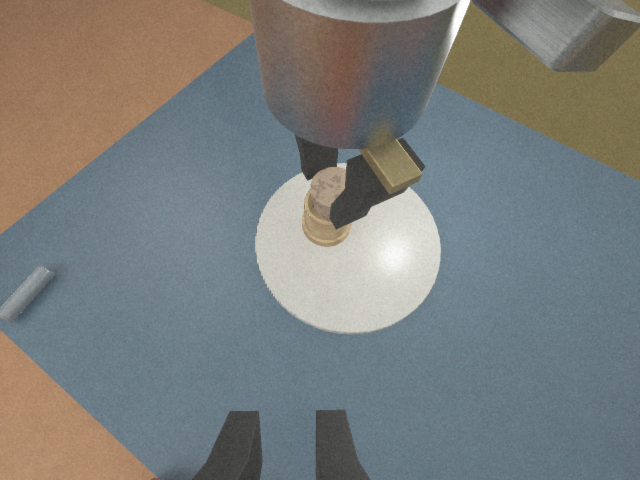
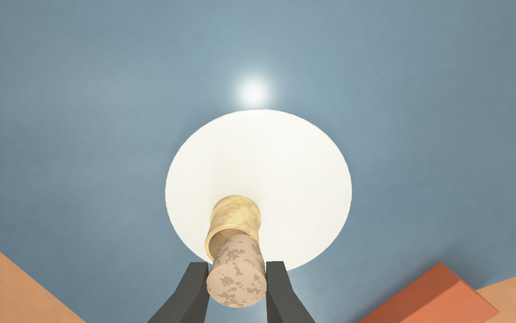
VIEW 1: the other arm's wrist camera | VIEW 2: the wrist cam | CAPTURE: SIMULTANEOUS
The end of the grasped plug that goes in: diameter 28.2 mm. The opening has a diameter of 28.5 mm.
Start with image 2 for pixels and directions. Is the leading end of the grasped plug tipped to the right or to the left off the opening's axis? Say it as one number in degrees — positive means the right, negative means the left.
2
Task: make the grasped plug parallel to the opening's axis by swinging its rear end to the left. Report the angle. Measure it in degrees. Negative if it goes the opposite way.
-2
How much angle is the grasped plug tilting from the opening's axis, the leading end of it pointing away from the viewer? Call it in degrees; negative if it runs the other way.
-1
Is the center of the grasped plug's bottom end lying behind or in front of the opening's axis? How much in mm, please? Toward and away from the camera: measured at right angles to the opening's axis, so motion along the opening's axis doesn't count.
In front, 1.0 mm
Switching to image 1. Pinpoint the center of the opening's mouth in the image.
x=328, y=202
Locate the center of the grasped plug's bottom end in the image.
x=333, y=207
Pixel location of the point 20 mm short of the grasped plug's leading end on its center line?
x=334, y=190
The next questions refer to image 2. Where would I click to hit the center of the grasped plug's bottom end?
x=241, y=249
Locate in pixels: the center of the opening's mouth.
x=231, y=247
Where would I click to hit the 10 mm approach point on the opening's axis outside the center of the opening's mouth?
x=229, y=260
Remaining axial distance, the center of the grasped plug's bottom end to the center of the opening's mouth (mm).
1.9 mm
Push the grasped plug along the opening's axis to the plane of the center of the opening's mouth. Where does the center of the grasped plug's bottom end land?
x=241, y=247
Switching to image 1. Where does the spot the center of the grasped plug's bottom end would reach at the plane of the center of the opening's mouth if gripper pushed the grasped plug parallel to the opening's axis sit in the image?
x=333, y=209
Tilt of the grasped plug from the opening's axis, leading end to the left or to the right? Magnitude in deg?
Right, 1 degree
